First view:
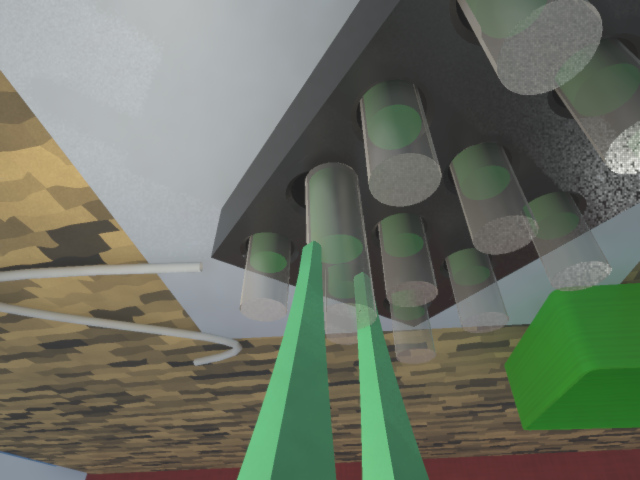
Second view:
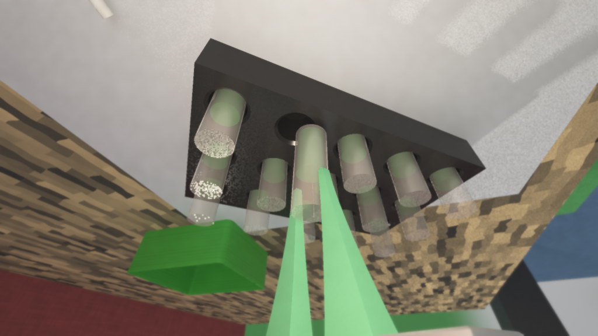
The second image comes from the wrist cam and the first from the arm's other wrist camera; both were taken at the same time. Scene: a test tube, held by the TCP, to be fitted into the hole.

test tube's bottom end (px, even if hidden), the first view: (331, 180)
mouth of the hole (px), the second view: (295, 130)
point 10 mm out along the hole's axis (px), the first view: (319, 215)

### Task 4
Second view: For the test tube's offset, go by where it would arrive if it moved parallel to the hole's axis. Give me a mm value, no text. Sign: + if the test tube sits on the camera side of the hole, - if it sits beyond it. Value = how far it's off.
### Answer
-3

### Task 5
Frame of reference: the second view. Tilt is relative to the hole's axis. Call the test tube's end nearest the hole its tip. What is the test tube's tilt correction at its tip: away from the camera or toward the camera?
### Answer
The tip needs 3° away from the camera.

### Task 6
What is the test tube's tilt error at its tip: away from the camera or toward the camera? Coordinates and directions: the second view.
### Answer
The tip is off by 3° toward the camera.
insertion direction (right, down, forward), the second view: [0.00, -0.76, 0.65]
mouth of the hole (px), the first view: (319, 195)
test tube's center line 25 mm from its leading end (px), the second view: (310, 166)
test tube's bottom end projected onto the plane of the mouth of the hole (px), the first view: (331, 177)
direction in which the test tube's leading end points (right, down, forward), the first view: [-0.04, -0.80, 0.59]
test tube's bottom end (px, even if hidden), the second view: (311, 134)
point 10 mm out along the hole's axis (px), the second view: (294, 141)
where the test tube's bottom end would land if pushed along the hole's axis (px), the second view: (311, 133)

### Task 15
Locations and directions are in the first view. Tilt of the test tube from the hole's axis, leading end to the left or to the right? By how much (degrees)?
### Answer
left, 2 degrees

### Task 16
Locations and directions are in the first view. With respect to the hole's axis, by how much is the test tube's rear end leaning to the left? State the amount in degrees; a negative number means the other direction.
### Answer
-2
